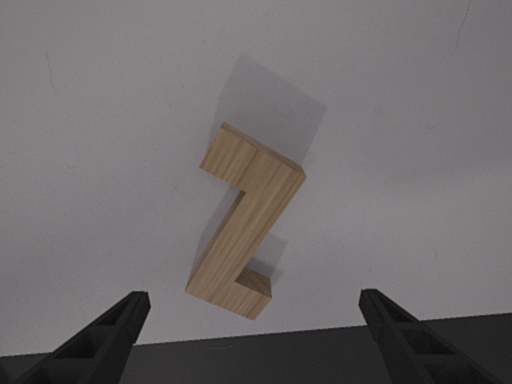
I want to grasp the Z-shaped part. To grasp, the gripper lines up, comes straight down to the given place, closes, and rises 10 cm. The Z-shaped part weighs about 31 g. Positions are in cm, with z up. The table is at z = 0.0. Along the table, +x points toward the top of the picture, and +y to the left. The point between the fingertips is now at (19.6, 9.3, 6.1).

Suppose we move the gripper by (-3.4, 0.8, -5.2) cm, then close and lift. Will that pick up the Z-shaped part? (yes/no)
yes

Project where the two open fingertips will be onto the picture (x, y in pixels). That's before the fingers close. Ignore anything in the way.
(175, 275) and (306, 274)

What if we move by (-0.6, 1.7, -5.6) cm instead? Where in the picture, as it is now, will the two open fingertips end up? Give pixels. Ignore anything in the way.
(154, 231) and (292, 230)

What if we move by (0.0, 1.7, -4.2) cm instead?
(144, 236) and (297, 235)
